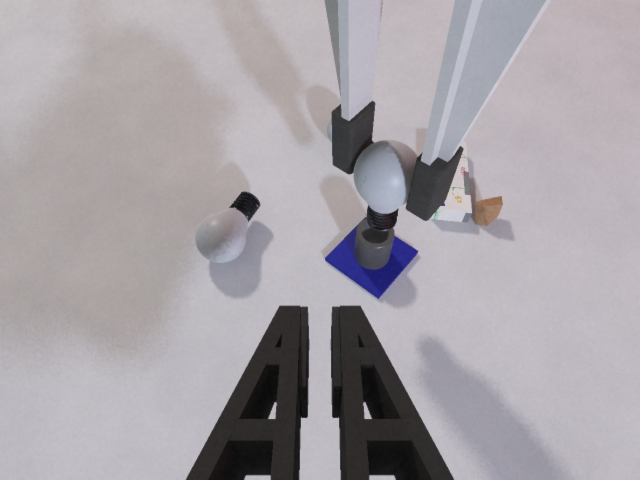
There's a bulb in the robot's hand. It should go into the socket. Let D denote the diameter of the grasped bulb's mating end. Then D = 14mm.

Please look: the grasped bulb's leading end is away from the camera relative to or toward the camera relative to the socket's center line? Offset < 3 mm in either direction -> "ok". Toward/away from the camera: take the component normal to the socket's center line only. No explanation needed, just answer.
toward
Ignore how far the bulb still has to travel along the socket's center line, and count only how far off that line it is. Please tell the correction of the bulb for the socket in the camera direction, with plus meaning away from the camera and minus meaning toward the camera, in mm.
+10 mm
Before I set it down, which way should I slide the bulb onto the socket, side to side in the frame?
Left
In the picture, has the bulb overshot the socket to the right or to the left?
It has overshot to the right.
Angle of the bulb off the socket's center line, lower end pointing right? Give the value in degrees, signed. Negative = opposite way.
+1
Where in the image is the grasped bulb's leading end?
[381, 220]
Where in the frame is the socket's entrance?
[375, 231]
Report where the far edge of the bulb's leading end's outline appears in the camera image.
[383, 208]
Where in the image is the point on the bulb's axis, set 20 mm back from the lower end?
[385, 191]
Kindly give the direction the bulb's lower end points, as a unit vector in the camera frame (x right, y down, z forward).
[0.04, 0.56, 0.83]
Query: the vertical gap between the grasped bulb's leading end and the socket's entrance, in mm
24
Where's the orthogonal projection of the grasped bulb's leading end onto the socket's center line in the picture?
[380, 203]
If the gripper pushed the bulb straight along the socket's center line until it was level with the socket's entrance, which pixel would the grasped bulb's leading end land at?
[376, 247]
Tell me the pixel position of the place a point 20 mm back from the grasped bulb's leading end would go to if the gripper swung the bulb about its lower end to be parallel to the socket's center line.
[386, 191]
